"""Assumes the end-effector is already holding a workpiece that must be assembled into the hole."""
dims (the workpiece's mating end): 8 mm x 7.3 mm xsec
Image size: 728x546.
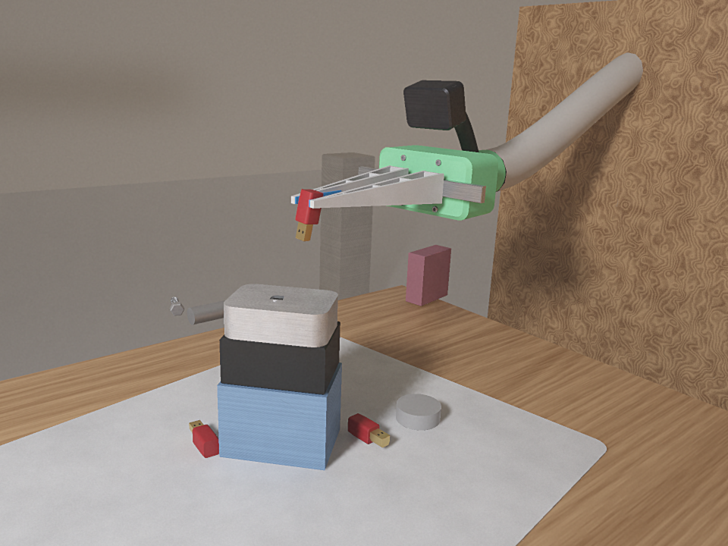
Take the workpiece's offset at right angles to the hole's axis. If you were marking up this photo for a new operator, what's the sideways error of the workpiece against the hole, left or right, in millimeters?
Right, 16.6 mm
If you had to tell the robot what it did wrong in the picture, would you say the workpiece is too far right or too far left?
I'd say it's too far right.
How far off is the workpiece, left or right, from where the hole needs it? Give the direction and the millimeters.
16.6 mm right
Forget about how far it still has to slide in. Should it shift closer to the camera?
Yes
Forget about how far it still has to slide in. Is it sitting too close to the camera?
No
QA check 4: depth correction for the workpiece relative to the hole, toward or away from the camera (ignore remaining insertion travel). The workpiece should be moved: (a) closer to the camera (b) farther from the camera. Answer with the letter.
a
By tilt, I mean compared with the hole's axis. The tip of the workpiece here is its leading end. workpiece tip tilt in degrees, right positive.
-9.8
